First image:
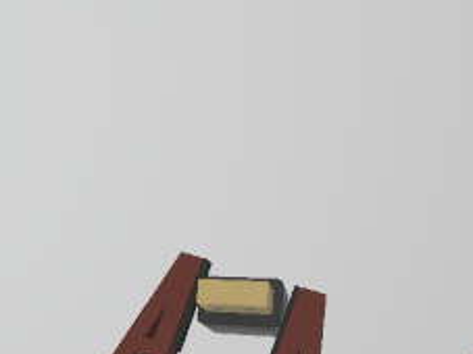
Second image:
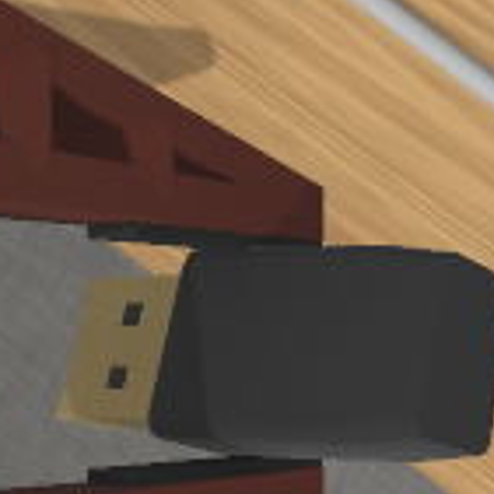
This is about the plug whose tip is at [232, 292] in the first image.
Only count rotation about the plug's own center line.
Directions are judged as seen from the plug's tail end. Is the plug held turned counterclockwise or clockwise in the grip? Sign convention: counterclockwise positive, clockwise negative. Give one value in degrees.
-15.2
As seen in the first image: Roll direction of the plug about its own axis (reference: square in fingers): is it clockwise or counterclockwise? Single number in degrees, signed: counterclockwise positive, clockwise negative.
15.2
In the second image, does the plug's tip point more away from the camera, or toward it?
away
